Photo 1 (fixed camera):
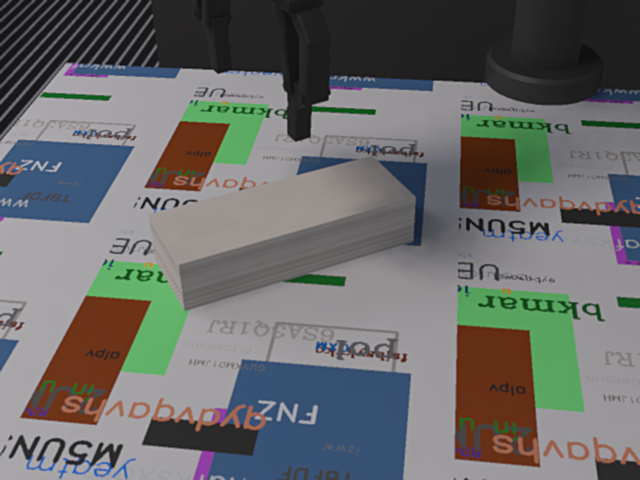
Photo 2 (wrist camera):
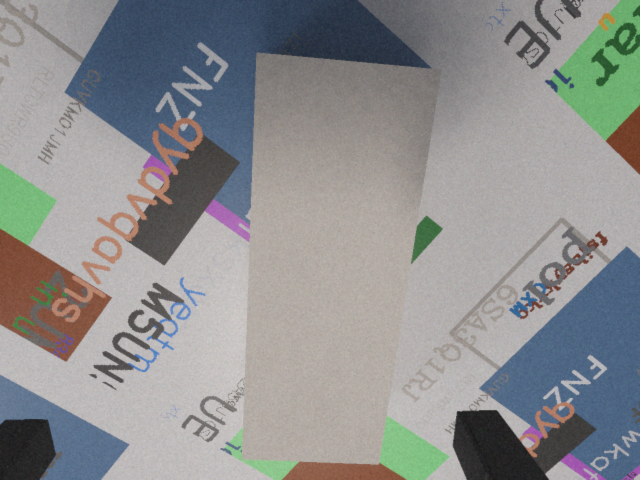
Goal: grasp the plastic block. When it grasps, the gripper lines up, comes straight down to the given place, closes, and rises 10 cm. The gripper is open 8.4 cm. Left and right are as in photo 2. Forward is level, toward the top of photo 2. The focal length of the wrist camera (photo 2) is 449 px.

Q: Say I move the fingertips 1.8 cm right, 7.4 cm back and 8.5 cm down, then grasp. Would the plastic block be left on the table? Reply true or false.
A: true

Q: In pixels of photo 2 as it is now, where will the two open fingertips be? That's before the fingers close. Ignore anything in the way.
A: (228, 428) and (417, 424)
